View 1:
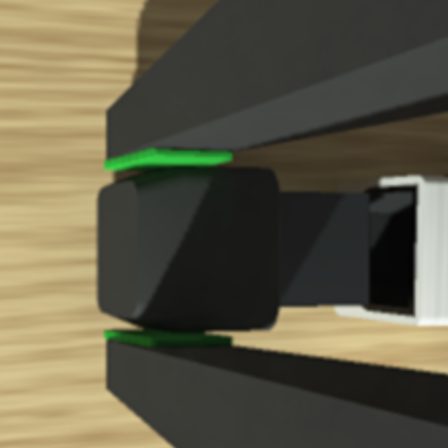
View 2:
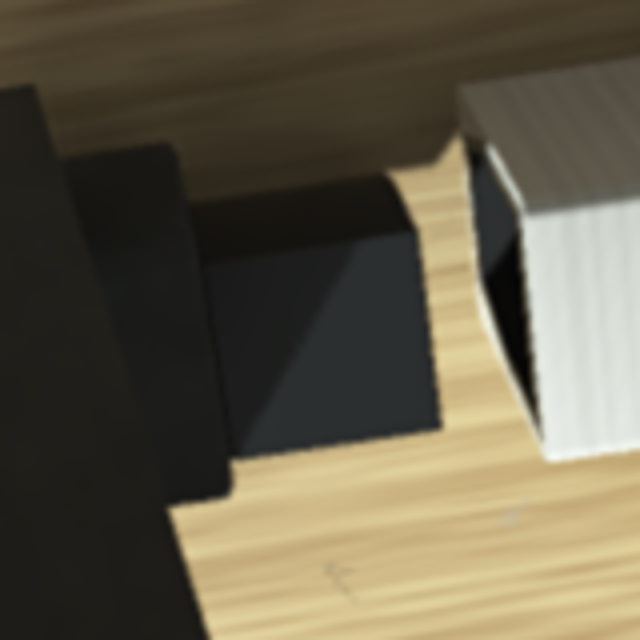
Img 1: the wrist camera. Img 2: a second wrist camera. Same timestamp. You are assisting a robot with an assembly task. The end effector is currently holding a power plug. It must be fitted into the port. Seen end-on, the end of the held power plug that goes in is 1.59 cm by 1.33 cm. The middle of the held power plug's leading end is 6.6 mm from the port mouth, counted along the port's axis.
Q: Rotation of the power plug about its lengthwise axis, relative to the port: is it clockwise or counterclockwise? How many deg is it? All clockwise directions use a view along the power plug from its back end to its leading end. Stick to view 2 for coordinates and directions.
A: Counterclockwise, 2°

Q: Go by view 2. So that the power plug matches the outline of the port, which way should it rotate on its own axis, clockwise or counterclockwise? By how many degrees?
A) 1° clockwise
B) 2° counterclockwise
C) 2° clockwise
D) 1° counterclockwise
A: C

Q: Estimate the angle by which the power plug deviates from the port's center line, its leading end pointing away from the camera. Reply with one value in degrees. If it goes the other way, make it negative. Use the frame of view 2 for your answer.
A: 0

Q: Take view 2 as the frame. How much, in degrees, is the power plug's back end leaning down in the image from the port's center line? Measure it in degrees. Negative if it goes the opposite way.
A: 0
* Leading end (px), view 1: (339,250)
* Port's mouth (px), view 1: (376,249)
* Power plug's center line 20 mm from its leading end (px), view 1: (218,249)
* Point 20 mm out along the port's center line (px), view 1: (258,249)
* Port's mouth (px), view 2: (500,265)
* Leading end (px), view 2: (411,282)
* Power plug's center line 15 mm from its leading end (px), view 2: (208,313)
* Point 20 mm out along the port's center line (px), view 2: (228,307)
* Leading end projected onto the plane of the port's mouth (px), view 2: (500,268)
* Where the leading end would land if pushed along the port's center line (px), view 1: (376,250)
